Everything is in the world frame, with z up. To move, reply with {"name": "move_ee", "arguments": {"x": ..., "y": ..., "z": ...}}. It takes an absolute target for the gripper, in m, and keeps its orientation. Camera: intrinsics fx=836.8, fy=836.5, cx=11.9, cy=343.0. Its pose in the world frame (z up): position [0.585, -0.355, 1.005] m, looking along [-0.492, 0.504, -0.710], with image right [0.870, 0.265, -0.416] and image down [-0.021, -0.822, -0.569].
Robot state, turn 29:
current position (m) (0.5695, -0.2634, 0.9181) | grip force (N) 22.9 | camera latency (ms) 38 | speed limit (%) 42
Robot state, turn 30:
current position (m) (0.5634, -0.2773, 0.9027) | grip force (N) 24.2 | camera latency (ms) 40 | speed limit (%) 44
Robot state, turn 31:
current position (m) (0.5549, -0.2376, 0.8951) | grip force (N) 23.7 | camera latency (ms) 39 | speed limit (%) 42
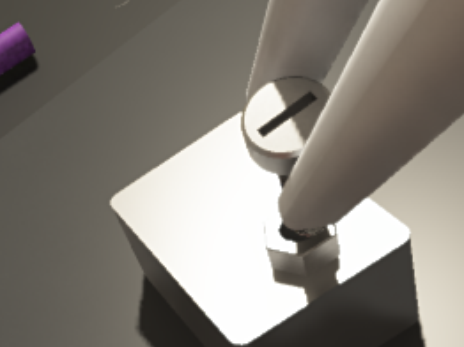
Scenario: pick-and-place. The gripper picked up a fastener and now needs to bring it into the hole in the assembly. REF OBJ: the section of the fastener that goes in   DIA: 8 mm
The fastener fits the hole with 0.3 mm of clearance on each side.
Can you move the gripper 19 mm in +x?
{"name": "move_ee", "arguments": {"x": 0.5739, "y": -0.2376, "z": 0.8951}}

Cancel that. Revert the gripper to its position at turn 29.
{"name": "move_ee", "arguments": {"x": 0.5695, "y": -0.2634, "z": 0.9181}}

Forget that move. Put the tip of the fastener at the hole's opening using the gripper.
{"name": "move_ee", "arguments": {"x": 0.5522, "y": -0.2371, "z": 0.8926}}
